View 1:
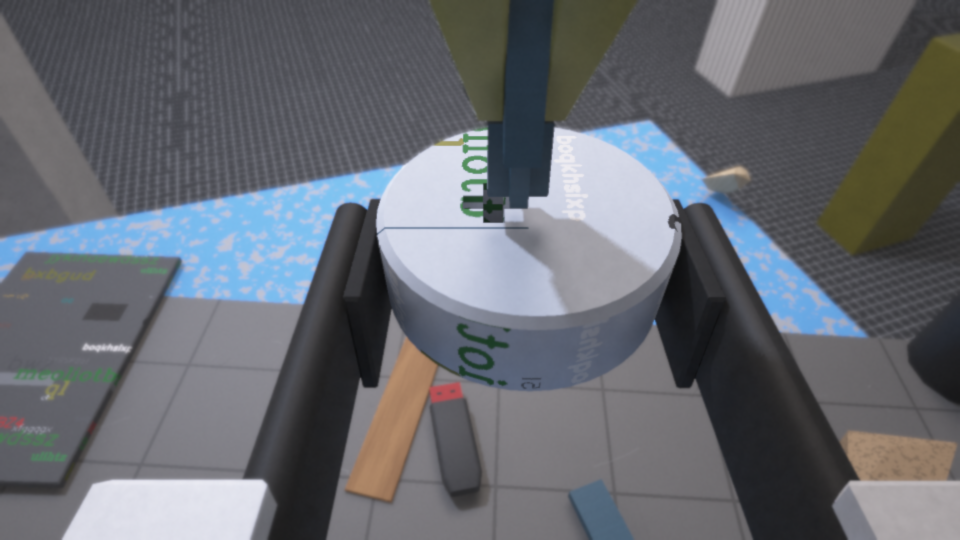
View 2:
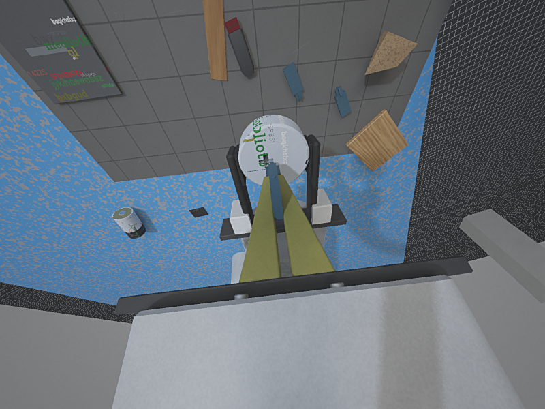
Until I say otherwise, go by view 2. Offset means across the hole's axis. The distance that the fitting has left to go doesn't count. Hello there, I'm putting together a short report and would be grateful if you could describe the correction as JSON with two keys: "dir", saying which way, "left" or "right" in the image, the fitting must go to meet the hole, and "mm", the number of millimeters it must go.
{"dir": "left", "mm": 3.5}

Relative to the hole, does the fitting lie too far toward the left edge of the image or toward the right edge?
It lies too far toward the right edge.

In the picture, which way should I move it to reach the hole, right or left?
left

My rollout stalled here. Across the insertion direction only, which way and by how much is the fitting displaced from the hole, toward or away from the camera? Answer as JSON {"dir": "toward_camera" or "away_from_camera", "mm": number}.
{"dir": "away_from_camera", "mm": 2.5}

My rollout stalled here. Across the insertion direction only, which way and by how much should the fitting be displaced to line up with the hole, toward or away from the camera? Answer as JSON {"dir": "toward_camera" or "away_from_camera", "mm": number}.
{"dir": "toward_camera", "mm": 2.5}

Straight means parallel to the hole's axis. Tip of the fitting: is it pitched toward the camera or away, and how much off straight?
Away, 5°
